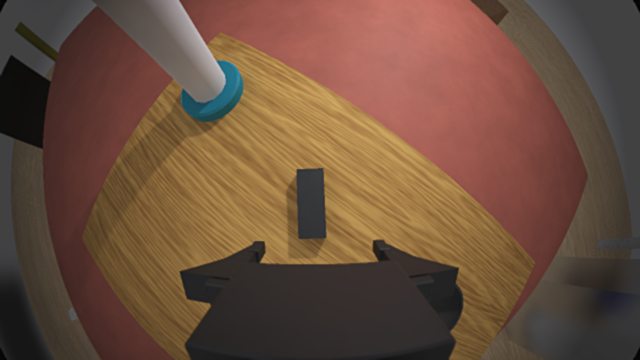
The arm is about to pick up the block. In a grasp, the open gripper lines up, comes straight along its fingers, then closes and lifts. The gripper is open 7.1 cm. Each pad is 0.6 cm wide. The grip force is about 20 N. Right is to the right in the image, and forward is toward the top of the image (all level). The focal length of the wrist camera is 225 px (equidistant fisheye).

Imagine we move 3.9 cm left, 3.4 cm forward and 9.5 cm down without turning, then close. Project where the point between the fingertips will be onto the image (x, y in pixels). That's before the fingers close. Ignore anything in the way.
(283, 204)

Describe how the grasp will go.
A finger hits the block on the way in.

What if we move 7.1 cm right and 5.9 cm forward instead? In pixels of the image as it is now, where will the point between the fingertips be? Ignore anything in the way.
(416, 161)

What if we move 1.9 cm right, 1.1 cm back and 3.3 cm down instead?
(343, 254)

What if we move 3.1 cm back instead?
(319, 291)

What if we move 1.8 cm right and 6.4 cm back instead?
(344, 333)
